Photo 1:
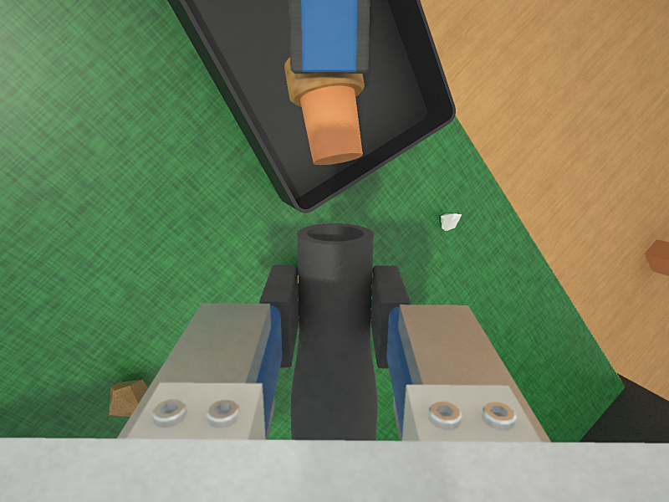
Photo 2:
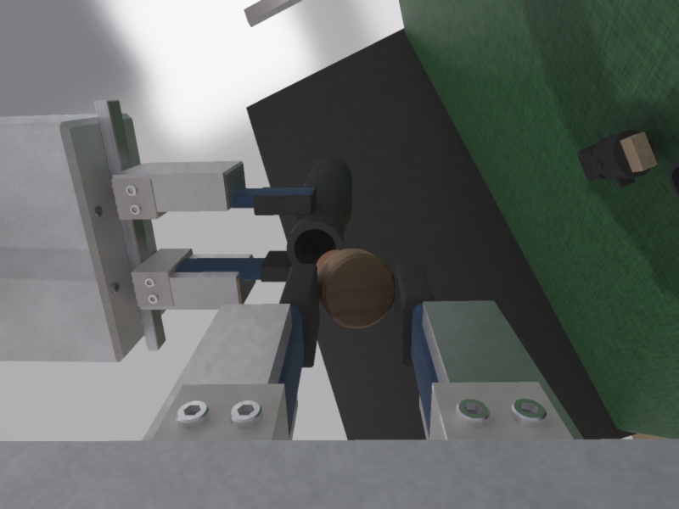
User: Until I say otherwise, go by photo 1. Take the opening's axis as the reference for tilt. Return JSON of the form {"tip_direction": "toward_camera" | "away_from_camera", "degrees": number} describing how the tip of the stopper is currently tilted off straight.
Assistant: {"tip_direction": "toward_camera", "degrees": 16}

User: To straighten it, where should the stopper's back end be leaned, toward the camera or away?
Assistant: It should be leaned toward the camera.

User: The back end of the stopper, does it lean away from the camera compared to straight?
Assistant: Yes

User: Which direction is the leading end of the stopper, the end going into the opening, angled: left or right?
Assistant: right

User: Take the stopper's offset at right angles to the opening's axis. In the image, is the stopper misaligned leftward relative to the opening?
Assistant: No

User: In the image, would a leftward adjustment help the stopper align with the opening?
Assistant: Yes

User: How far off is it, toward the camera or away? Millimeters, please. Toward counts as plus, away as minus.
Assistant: -9.1 mm

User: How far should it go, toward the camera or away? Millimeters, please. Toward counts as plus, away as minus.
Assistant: +9.1 mm
